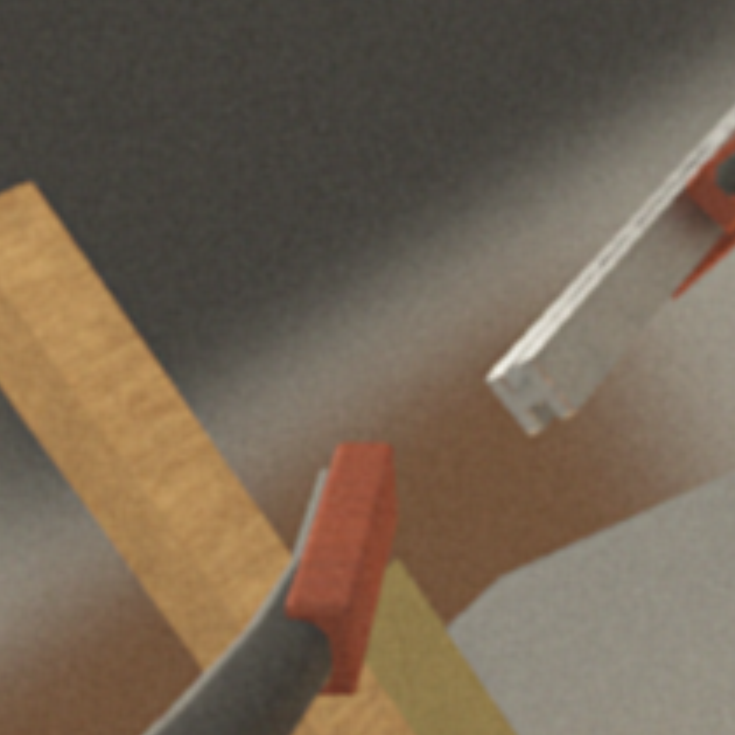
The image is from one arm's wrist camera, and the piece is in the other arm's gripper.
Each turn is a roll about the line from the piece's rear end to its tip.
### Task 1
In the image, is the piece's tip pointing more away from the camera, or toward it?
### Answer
toward
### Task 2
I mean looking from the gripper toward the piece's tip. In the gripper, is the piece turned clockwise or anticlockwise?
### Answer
anticlockwise
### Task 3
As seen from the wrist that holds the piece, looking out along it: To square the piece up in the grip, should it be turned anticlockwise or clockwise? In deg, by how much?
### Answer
clockwise, 17°
